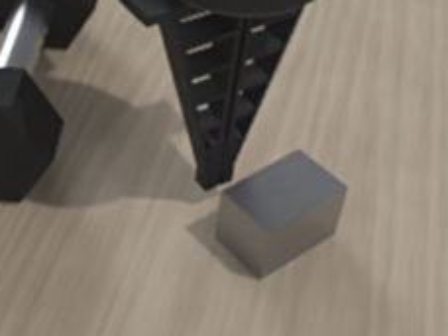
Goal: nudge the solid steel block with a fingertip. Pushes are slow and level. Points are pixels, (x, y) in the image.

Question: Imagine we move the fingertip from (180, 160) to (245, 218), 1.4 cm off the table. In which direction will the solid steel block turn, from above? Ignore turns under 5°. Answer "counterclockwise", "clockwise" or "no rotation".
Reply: counterclockwise
